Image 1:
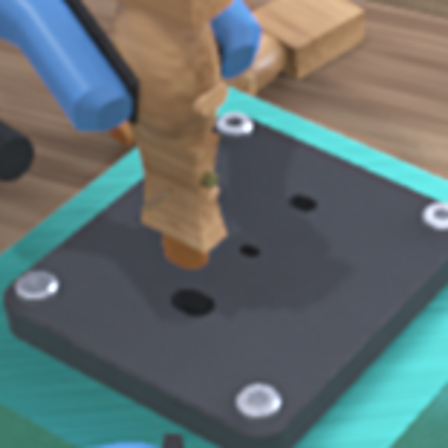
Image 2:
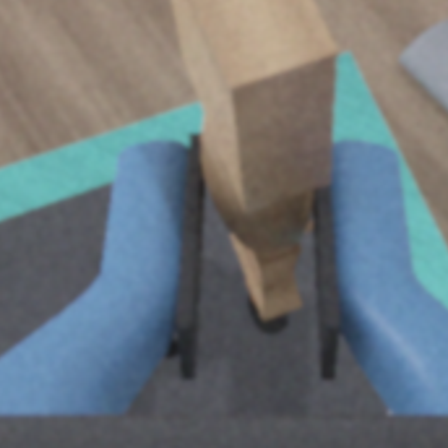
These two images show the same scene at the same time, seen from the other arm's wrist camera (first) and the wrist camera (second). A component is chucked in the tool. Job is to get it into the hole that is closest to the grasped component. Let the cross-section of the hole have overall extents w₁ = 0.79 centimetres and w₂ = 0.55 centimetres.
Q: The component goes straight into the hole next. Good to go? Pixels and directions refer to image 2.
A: Yes. It's lined up and straight, so push it straight in.
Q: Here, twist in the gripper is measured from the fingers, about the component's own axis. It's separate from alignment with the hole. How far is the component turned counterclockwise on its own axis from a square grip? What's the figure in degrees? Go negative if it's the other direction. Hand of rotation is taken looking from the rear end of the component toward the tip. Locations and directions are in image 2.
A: 20
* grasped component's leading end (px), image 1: [186, 256]
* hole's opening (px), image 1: [192, 302]
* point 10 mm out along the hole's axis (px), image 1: [187, 256]
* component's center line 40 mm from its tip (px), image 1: [164, 40]
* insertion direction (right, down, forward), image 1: [-0.03, 0.67, 0.74]
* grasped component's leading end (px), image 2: [267, 285]
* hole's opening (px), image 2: [268, 308]
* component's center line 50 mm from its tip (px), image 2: [252, 104]
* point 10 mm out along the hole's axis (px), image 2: [266, 285]
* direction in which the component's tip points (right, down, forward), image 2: [0.04, 0.48, 0.87]
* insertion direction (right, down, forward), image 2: [0.03, 0.48, 0.88]
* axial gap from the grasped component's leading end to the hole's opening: 10.0 mm
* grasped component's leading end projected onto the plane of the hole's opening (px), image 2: [269, 309]
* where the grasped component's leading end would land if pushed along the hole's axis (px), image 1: [191, 302]
